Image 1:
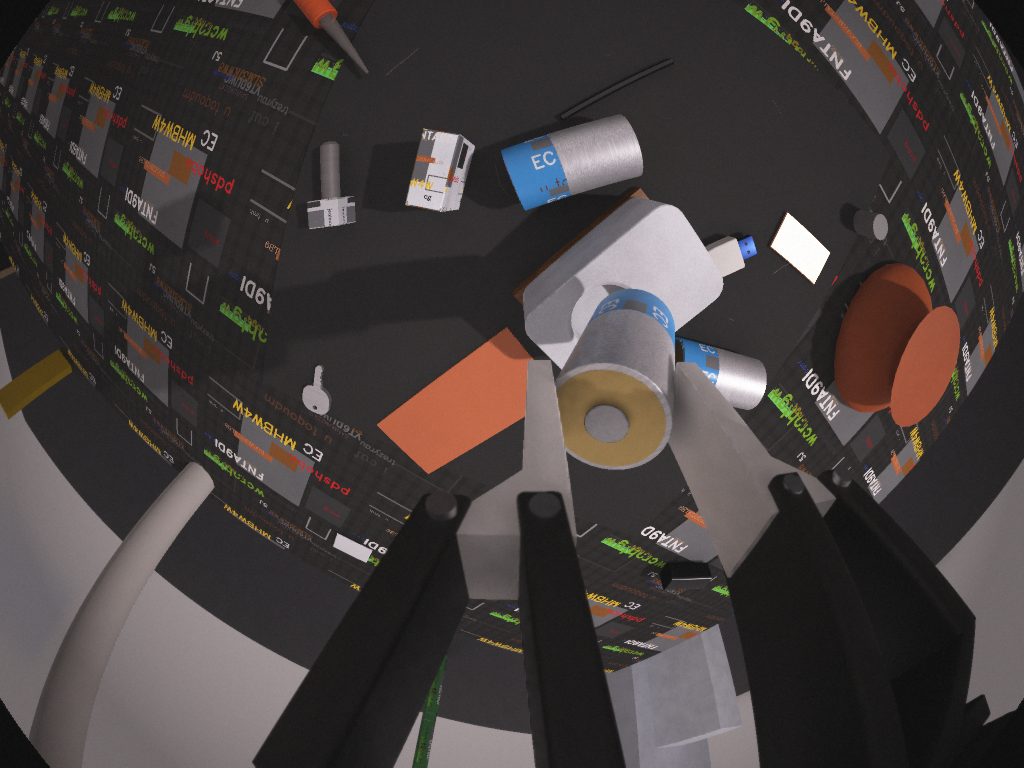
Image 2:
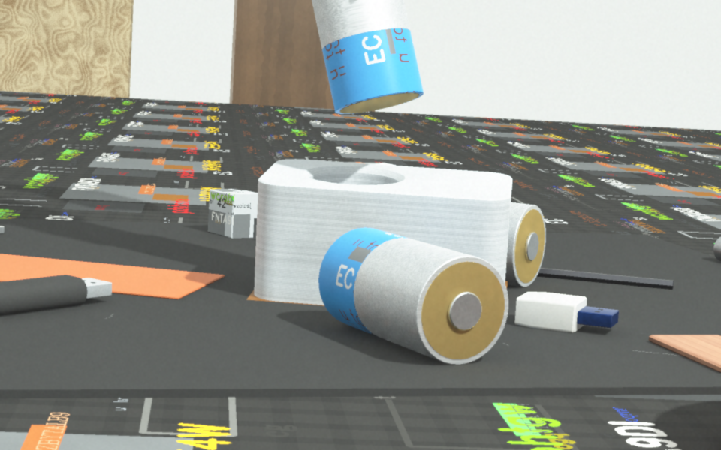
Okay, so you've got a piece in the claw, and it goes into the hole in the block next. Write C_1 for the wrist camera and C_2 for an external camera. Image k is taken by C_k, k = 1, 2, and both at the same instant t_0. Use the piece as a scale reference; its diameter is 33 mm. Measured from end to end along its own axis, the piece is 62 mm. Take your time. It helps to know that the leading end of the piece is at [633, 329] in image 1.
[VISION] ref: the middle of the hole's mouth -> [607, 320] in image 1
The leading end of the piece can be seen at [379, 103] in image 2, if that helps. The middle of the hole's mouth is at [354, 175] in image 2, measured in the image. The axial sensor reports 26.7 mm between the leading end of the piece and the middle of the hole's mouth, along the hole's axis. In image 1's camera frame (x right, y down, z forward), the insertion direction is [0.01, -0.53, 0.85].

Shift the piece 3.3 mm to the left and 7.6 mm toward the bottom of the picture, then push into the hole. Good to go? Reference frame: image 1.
Not yet. Tilt the piece's rear end 22° to the right, pivoting on its tip. Then make that move, and guide it straight in.
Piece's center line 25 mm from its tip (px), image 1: [625, 357]
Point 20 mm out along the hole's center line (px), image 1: [618, 339]
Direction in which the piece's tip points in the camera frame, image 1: [0.38, -0.50, 0.78]
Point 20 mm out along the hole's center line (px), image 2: [356, 121]
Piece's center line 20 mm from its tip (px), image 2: [368, 50]
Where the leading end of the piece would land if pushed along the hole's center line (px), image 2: [375, 175]
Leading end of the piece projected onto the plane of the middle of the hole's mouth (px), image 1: [616, 305]
